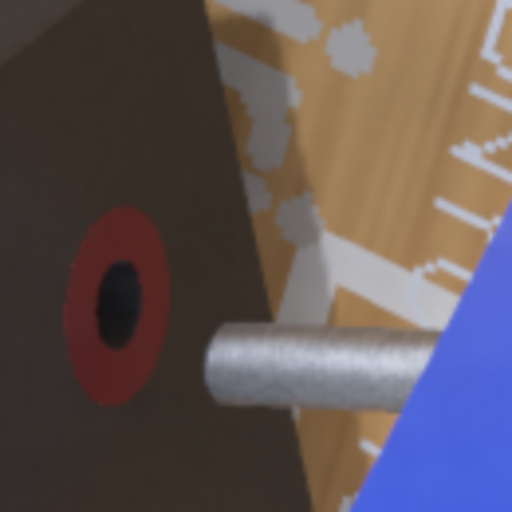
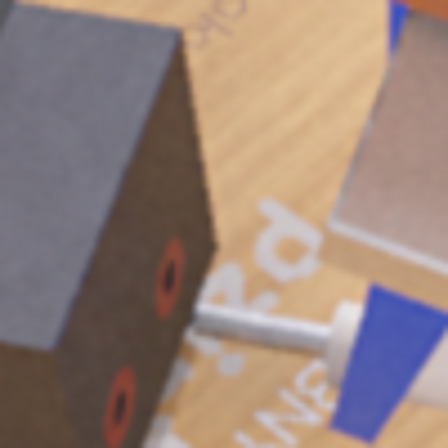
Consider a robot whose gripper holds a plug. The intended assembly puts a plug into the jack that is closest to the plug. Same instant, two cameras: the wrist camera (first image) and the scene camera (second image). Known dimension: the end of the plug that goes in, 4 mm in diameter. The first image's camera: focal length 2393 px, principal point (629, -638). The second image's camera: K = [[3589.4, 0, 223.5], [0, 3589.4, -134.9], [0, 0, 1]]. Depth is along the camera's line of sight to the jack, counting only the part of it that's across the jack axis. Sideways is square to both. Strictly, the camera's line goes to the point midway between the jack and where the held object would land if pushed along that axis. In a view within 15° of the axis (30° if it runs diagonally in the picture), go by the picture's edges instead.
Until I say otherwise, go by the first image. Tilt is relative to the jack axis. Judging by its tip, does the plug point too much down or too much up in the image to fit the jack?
up
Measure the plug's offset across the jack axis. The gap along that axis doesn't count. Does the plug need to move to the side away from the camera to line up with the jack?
No
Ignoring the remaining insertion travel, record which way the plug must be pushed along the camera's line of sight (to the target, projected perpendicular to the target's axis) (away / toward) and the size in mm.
Toward, 3.3 mm
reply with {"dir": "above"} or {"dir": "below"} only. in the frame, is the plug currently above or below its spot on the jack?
{"dir": "below"}
